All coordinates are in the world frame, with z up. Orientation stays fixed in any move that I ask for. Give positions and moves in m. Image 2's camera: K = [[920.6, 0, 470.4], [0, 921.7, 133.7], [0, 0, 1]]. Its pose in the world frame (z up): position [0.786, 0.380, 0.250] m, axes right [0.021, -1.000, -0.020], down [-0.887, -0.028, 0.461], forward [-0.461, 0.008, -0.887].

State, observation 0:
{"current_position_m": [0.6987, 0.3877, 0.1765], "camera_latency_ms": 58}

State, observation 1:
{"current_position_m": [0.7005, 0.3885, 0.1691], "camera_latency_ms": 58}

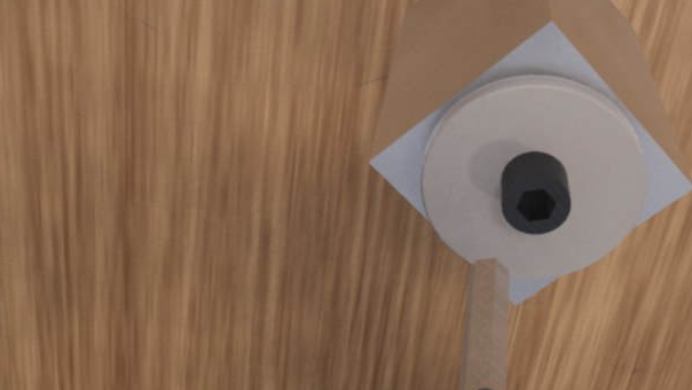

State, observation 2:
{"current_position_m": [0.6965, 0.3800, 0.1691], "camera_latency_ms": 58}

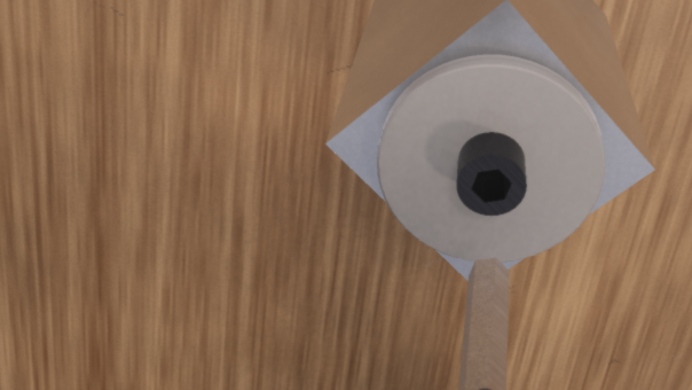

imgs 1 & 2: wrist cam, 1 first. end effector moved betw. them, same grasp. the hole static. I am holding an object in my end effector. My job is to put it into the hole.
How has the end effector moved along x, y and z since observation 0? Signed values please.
[-0.0022, -0.0077, -0.0074]

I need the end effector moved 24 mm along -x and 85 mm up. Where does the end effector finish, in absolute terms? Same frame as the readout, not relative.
[0.6725, 0.3800, 0.2541]

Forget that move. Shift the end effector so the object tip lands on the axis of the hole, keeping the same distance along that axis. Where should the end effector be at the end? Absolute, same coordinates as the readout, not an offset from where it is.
[0.6990, 0.3797, 0.1691]

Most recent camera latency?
58 ms
